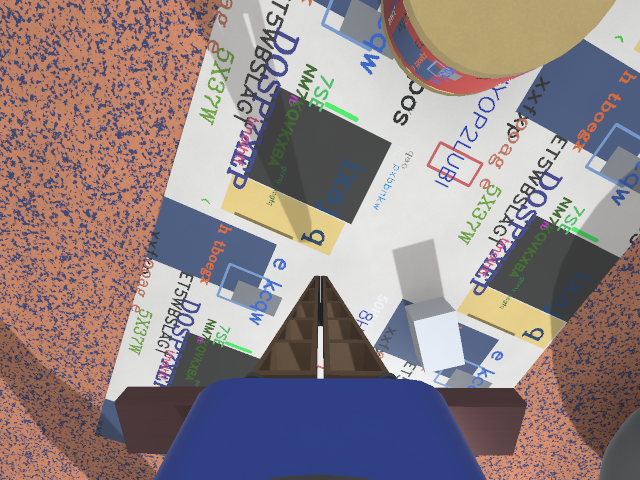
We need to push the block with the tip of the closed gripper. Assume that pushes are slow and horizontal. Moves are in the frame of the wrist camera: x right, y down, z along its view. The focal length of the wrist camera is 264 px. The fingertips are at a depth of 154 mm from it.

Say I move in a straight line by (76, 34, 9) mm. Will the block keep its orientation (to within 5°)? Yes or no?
No

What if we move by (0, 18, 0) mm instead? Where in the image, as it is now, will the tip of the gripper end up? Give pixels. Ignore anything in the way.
(320, 316)
